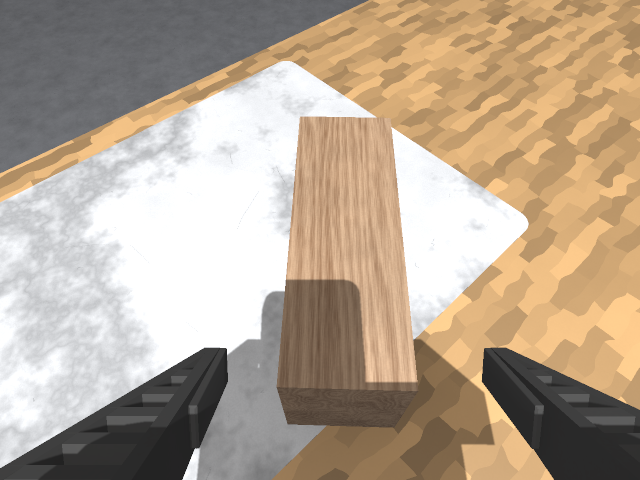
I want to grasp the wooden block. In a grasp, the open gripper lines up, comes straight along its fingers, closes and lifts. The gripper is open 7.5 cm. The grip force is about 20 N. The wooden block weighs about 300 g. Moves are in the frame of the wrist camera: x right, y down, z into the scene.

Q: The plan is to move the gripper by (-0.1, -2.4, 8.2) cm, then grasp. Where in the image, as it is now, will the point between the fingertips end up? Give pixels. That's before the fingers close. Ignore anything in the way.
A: (338, 265)

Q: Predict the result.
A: It's held firmly, and lifts cleanly.

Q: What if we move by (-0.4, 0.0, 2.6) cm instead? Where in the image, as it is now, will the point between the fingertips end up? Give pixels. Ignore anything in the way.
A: (337, 342)

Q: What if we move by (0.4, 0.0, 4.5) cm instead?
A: (354, 331)

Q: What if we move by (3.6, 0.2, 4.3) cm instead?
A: (436, 338)

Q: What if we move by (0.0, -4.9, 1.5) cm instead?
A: (351, 201)

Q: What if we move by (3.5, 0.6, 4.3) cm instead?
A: (433, 348)

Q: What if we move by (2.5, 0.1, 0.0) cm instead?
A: (438, 369)

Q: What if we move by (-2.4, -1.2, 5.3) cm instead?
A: (286, 298)

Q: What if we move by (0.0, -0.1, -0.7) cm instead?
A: (357, 369)
